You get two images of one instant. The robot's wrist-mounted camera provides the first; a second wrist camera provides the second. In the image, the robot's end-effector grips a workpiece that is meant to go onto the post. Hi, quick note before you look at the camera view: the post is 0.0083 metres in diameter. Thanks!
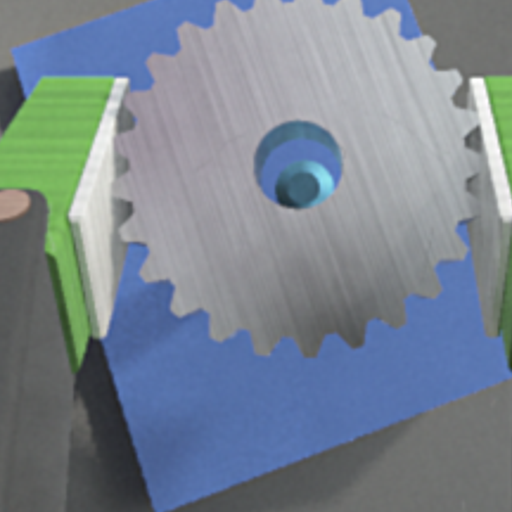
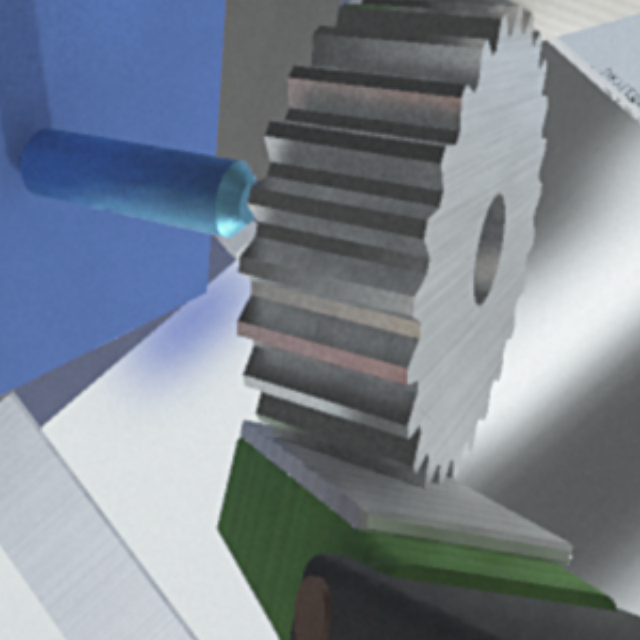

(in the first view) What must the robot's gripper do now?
It's lined up and straight, so push it straight on.
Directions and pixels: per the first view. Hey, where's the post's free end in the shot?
[303, 187]
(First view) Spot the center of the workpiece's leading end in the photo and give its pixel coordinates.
[301, 178]
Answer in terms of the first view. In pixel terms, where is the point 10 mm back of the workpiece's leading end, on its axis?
[299, 168]
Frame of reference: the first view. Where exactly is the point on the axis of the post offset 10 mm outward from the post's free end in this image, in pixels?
[301, 179]
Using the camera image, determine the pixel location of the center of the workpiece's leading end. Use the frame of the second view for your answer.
[346, 220]
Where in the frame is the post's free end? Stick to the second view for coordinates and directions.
[250, 202]
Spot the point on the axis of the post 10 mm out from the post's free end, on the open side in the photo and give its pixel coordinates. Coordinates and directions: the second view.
[339, 219]
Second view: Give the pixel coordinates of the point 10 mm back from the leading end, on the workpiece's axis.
[445, 240]
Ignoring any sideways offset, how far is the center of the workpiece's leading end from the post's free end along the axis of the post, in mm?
10.7 mm
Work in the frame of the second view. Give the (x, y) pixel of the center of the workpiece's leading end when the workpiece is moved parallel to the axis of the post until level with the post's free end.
[250, 202]
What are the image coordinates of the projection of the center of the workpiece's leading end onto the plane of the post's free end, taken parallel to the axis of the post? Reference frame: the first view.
[303, 187]
